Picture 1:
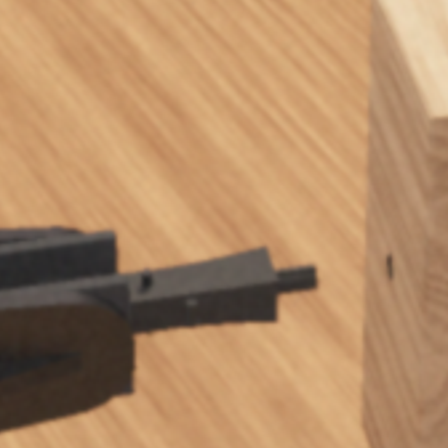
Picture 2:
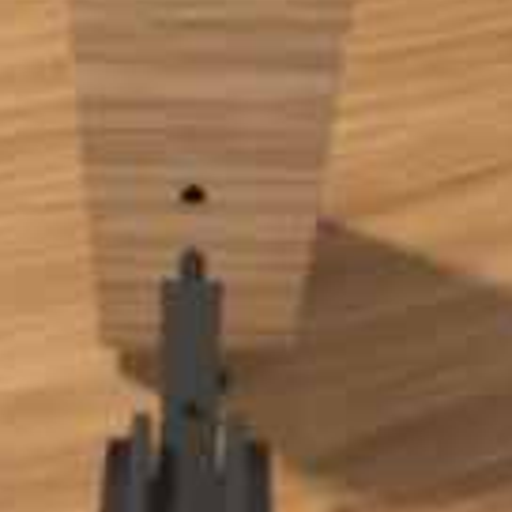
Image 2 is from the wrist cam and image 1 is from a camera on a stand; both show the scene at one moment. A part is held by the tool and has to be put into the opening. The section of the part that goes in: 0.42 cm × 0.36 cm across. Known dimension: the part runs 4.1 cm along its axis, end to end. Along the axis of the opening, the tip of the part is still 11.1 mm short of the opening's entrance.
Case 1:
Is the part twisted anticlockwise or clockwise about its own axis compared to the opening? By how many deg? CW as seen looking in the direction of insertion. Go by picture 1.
Unclear from this view: somewhere between 27° clockwise and 8° anticlockwise. I'd look again from closer, or from another side.

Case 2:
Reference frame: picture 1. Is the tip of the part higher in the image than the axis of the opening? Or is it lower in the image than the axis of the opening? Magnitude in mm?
0.0 mm

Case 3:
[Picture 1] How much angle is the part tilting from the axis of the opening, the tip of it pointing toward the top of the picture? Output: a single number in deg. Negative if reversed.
0
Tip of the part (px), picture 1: (316, 277)
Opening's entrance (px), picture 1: (390, 267)
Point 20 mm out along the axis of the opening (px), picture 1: (256, 286)
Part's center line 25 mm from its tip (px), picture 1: (148, 301)
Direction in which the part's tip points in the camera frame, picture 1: [0.99, -0.14, 0.05]
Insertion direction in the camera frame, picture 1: [0.99, -0.14, 0.05]
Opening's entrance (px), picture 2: (193, 195)
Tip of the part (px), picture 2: (192, 257)
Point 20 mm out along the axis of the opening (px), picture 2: (191, 311)
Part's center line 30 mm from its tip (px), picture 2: (186, 456)
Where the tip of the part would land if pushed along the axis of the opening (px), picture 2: (193, 195)
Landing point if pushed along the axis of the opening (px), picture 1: (390, 267)
